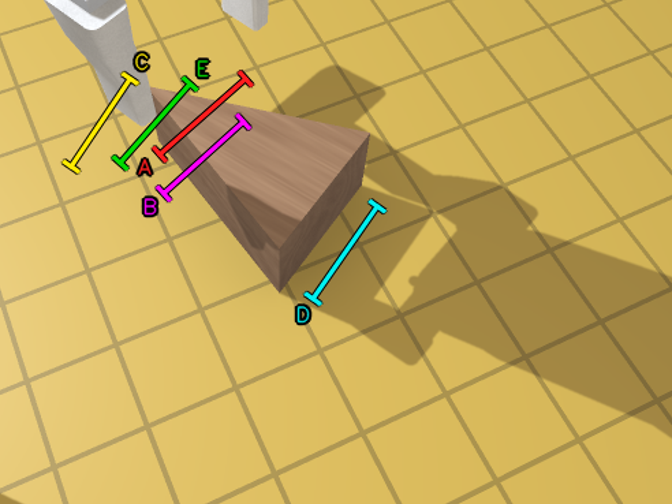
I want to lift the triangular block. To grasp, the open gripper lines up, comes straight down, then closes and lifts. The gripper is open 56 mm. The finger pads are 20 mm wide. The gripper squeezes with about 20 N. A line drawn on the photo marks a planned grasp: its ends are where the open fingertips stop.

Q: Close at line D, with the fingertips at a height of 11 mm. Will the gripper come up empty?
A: Yes
